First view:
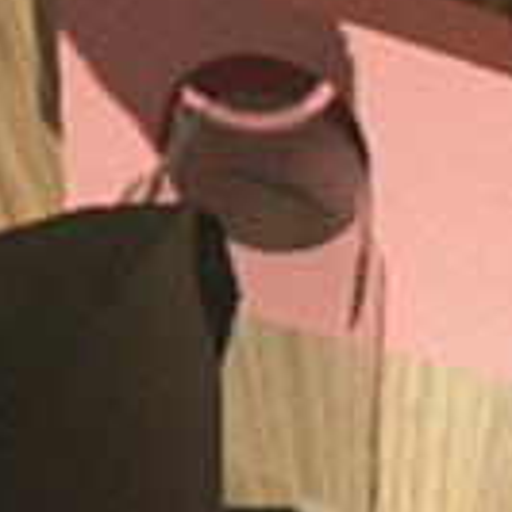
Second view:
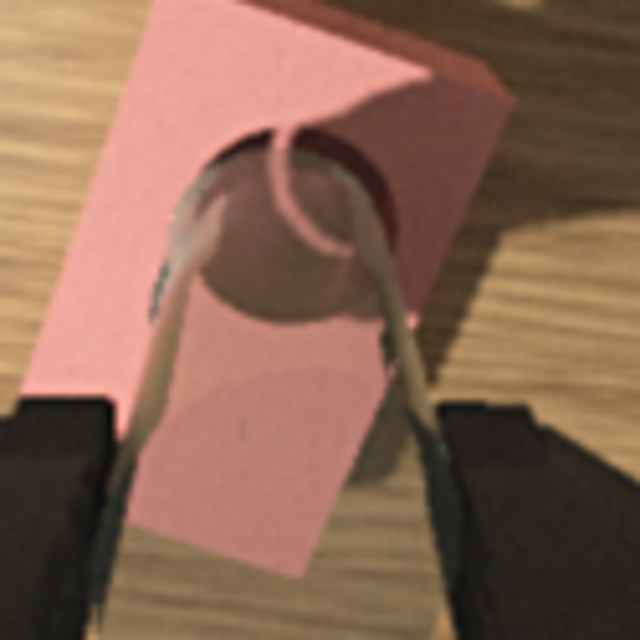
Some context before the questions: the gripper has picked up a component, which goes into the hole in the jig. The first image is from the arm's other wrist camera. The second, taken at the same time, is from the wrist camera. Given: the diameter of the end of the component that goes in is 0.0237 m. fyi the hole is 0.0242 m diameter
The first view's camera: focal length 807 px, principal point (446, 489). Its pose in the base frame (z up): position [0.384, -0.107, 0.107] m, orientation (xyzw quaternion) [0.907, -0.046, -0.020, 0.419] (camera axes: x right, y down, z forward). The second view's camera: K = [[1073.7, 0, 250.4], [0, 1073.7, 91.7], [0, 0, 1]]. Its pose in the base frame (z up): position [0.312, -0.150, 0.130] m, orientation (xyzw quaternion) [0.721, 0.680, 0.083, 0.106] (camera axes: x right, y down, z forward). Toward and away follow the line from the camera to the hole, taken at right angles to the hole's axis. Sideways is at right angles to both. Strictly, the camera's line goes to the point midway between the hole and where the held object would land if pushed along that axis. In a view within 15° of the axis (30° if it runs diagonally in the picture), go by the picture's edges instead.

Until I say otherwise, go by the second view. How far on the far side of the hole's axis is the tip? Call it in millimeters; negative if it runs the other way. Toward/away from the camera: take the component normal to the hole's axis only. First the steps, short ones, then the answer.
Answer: The second view: tip at (274, 246), hole at (290, 228)
The first view: tip at (271, 193), hole at (266, 163)
Let g be the gap along the axis, d the offset away from the second view's camera, and s the offset to the right in the second view
s ≈ -1.8 mm
In the second view it looks 2.0 mm out along the axis: 0.39 g + 0.92 d + 0.02 s = 2.0
In the first view it looks 2.9 mm out along the axis: 0.49 g - 0.4 d - 0.77 s = 2.9
Solving: g = 3.6 mm, d = 0.7 mm
=> 0.7

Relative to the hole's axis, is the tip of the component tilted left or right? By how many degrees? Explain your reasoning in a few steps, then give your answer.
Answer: Tip at (274, 246)
50 mm back along its center line: (271, 559)
If it were straight, that would be at (271, 559)
The difference has a component of 0.0 px left
At about 15.45 px/mm, that's 0.0 / 15.45 = 0.0 mm
Its rear end leans asin(0.0 / 50) = 0° that way
=> 0 degrees
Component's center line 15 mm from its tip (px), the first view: (251, 269)
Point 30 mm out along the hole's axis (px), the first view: (219, 325)
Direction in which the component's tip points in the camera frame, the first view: [0.00, -0.76, 0.65]
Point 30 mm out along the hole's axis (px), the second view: (294, 363)
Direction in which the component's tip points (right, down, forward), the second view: [0.03, -0.27, 0.96]
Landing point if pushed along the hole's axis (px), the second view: (274, 233)
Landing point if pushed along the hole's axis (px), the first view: (275, 177)

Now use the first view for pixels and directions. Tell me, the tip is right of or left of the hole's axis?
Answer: Right
